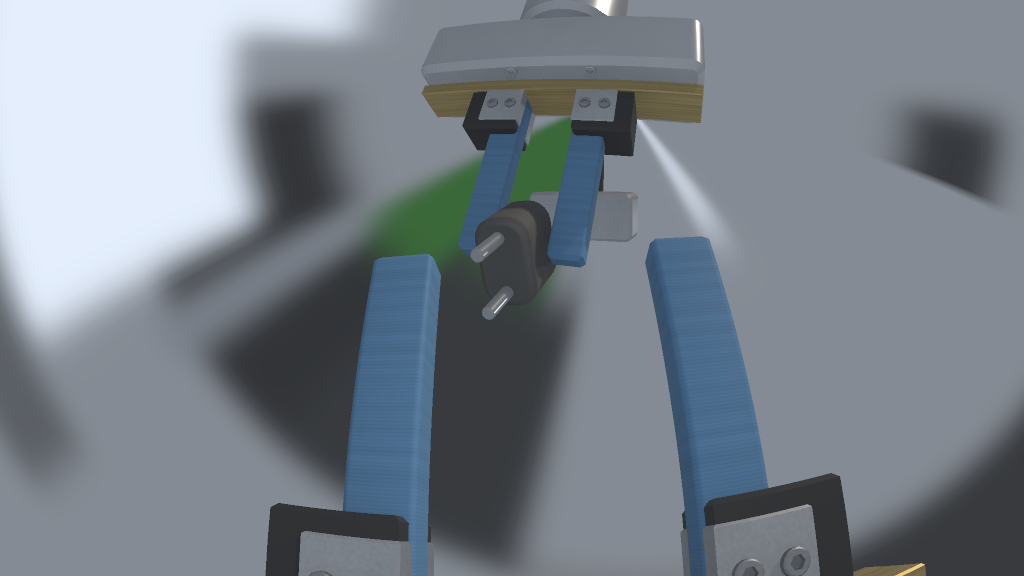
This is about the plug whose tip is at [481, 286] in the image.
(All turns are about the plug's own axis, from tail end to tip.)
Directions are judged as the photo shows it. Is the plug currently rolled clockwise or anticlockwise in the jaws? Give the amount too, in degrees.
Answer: anticlockwise, 7.7°
